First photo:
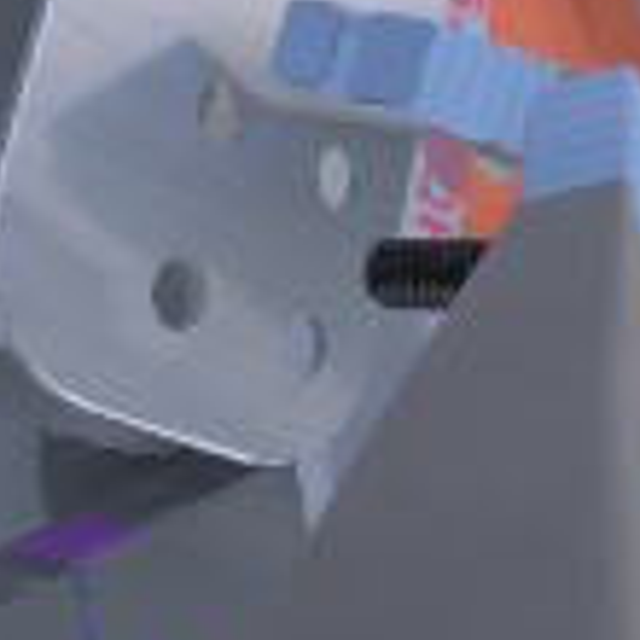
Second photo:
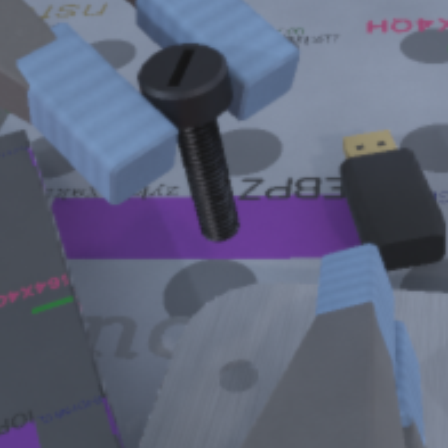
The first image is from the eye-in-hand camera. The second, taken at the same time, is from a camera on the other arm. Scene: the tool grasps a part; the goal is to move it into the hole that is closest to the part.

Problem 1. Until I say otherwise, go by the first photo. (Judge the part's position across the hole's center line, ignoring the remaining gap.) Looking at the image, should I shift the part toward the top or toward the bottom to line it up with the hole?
Shift it toward the bottom of the image.

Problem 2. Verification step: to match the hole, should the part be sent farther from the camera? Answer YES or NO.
YES

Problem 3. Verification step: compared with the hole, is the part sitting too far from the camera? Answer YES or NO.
NO
